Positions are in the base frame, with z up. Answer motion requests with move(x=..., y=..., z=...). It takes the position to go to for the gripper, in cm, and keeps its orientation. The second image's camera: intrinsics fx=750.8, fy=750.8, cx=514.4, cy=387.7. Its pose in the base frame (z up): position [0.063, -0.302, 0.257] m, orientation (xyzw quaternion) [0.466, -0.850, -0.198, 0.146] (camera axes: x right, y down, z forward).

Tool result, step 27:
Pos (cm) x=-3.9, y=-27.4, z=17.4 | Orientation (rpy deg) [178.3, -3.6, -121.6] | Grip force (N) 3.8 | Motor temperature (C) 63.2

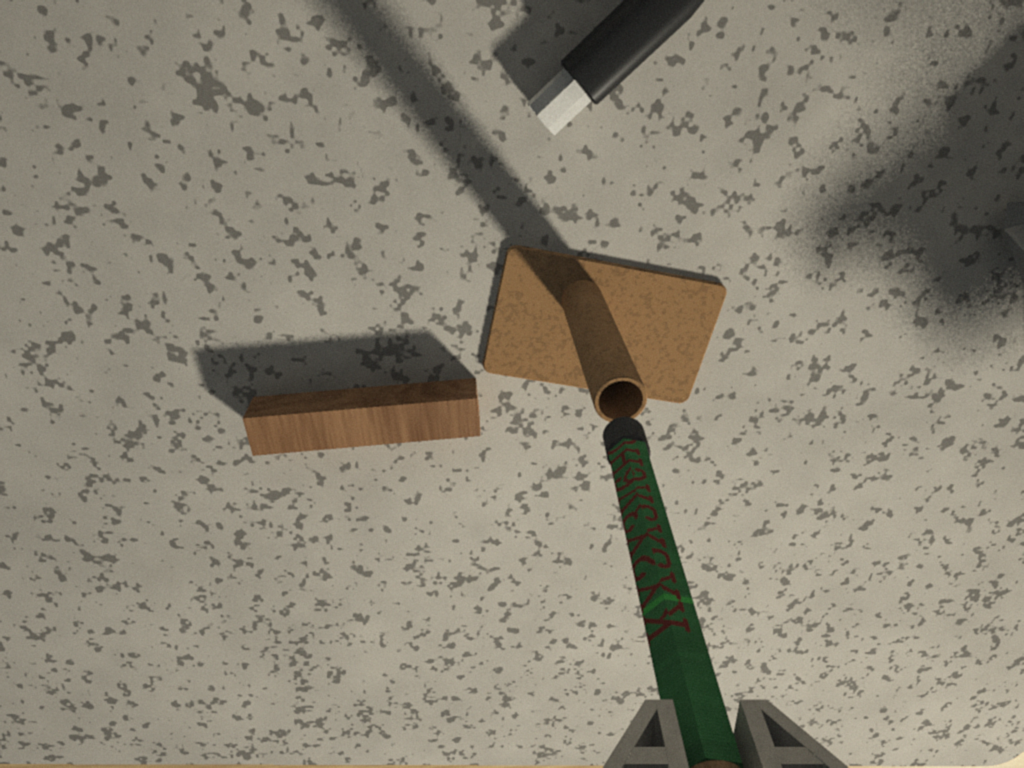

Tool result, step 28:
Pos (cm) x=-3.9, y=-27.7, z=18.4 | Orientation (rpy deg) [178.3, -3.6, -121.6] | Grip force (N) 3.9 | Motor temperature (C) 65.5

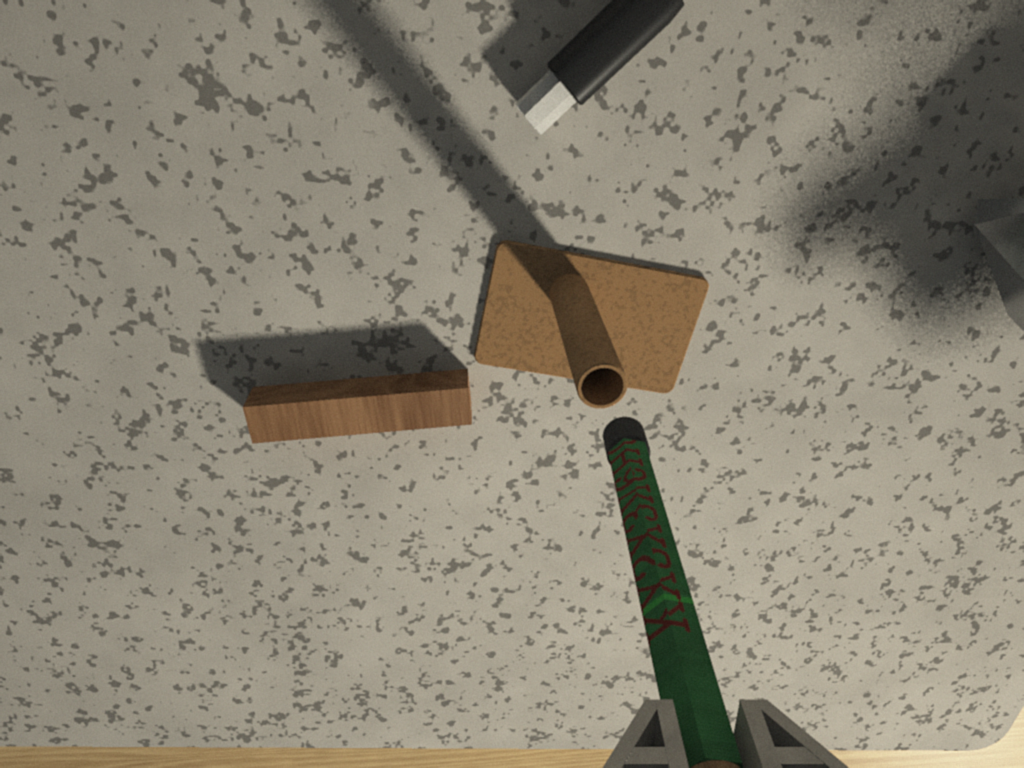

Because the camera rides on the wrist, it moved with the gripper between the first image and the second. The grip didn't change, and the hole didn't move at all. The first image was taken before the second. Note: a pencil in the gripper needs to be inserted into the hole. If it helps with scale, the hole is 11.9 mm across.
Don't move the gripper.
move(x=-3.9, y=-27.7, z=18.4)
